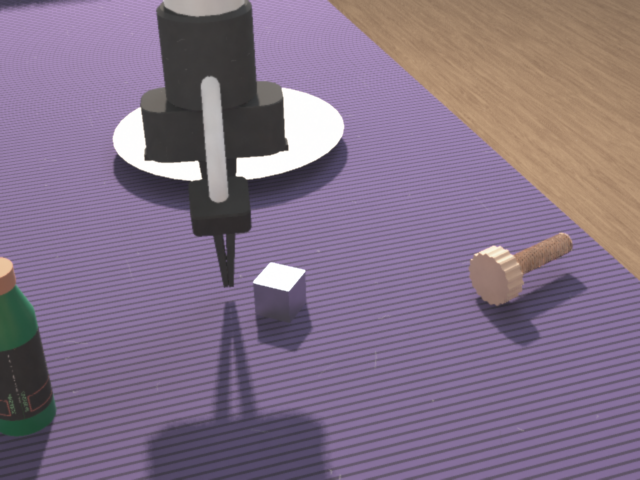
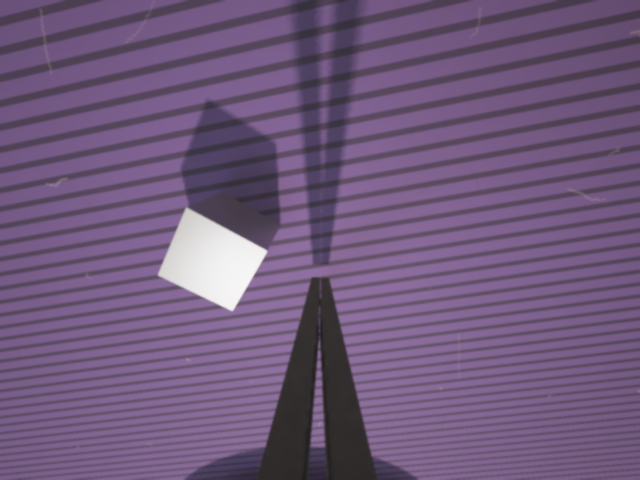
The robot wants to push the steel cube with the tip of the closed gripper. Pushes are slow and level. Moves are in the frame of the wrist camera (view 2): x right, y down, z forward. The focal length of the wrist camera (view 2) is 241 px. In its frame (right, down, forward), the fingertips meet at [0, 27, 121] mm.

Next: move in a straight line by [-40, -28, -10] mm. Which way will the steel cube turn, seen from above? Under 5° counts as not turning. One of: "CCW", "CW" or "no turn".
CCW

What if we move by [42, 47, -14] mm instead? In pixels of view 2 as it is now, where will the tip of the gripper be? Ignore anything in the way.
[414, 408]

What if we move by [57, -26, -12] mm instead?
[445, 243]
